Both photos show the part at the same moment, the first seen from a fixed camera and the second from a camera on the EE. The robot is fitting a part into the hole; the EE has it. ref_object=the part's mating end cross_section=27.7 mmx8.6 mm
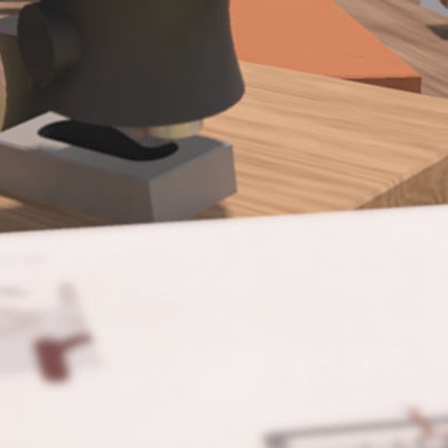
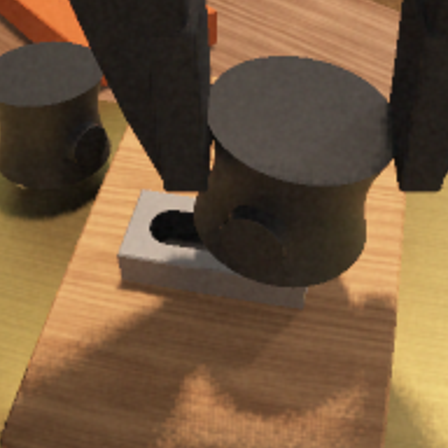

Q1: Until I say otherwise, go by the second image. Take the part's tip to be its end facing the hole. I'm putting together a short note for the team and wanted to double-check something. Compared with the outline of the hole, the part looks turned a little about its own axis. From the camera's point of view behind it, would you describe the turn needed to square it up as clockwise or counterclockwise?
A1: Counterclockwise
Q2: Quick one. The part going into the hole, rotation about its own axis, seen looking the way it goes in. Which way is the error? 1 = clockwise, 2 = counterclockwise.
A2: 1
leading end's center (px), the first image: (137, 132)
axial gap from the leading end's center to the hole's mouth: 4.5 mm
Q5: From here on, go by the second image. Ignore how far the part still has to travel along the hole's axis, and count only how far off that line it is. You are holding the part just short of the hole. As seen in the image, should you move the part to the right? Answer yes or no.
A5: No
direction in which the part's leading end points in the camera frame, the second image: [-0.14, 0.74, 0.66]
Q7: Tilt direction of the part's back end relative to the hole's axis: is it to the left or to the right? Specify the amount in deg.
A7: 7° right
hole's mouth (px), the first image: (106, 139)
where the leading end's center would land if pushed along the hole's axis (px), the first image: (141, 161)
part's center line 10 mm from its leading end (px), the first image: (136, 67)
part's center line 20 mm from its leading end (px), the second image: (292, 167)
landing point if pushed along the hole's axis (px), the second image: (274, 258)
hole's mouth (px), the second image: (219, 234)
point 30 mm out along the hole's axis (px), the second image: (214, 121)
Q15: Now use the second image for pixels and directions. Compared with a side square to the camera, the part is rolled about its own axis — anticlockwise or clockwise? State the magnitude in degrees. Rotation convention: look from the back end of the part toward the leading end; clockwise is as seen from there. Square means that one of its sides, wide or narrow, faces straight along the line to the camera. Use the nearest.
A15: 13° clockwise
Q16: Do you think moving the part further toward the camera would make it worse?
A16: Yes
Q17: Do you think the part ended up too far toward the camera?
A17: Yes
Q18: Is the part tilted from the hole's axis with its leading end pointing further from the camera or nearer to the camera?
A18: nearer
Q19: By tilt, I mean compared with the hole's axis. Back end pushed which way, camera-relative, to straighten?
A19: Toward the camera.
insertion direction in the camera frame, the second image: [-0.02, 0.72, 0.69]
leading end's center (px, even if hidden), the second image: (275, 243)
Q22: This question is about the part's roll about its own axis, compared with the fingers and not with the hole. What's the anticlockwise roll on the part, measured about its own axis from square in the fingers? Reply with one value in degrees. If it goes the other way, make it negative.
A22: -23
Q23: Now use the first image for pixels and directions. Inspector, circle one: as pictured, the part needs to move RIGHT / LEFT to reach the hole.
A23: Left
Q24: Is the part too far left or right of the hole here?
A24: right
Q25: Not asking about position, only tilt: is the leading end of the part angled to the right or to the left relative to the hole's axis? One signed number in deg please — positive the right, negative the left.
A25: -7
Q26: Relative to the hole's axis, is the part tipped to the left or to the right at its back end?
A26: right
